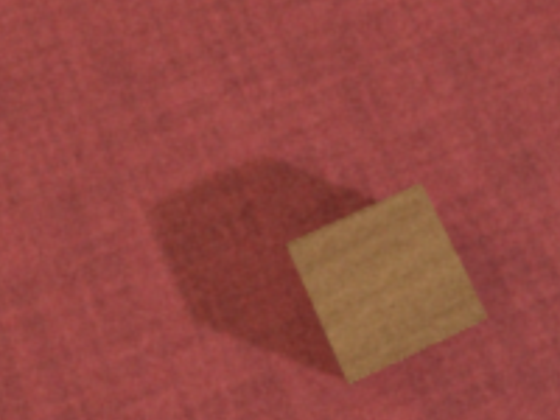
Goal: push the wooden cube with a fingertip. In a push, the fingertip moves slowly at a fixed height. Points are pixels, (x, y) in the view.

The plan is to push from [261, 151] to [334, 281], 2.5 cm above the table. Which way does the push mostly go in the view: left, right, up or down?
down

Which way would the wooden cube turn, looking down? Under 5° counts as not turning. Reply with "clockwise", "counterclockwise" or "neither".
counterclockwise
